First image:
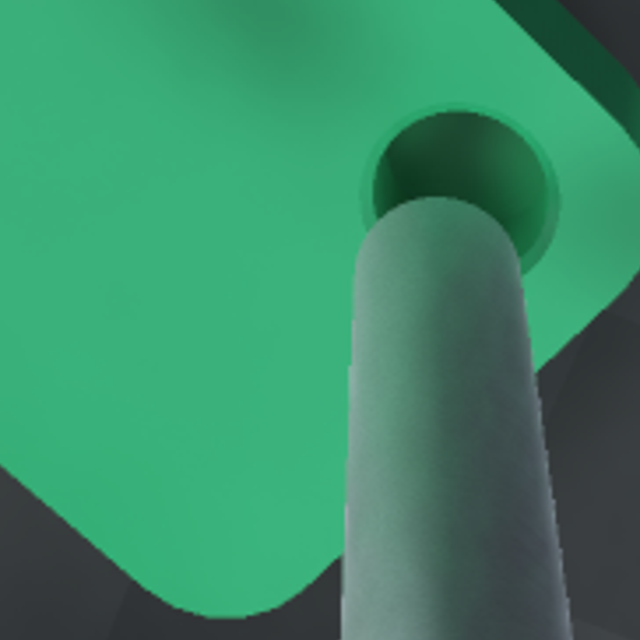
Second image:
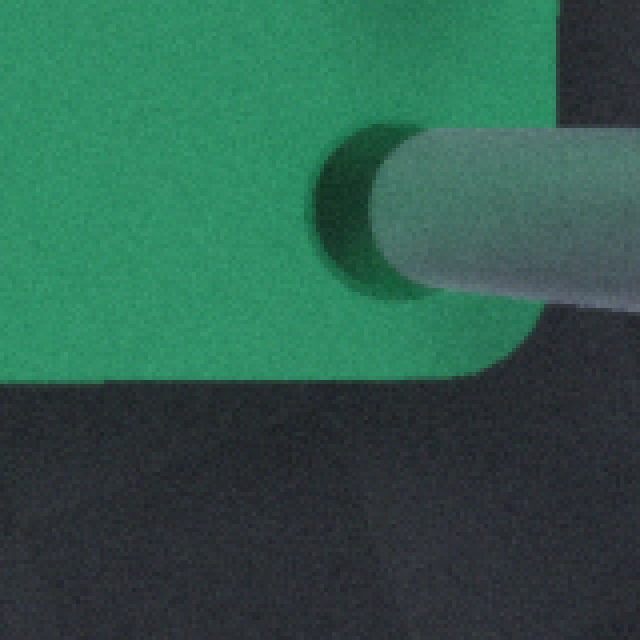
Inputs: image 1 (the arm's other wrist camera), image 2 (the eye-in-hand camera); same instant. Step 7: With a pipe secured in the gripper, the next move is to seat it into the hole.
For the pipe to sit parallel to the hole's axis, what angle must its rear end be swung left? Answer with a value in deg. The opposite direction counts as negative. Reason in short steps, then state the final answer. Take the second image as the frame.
Leading end at (445,208)
30 mm back along its center line: (594,216)
If it were straight, that would be at (545,219)
The difference has a component of 50.3 px right
At about 13.04 px/mm, that's 50.3 / 13.04 = 3.9 mm
Its rear end leans asin(3.9 / 30) = 7° that way, so its leading end points left
So: +7
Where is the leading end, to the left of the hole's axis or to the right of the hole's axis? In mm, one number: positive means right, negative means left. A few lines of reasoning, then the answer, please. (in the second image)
Leading end at (445,208), hole at (398,205)
Gap along the axis ≈ 18.5 mm
Pushed straight in, it lands at (393,202)
Its miss has a component of 5.2 px left
Scale that way ≈ 11.06 px/mm
Offset = 5.2 / 11.06 = 0.5 mm
So: -0.5
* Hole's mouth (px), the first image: (459,200)
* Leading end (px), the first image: (437,279)
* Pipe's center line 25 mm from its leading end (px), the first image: (442,368)
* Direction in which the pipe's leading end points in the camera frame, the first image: [-0.09, -0.41, 0.91]
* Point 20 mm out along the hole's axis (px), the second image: (454,212)
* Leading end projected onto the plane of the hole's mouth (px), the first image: (453,201)
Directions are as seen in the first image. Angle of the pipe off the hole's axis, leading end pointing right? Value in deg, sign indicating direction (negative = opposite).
-4
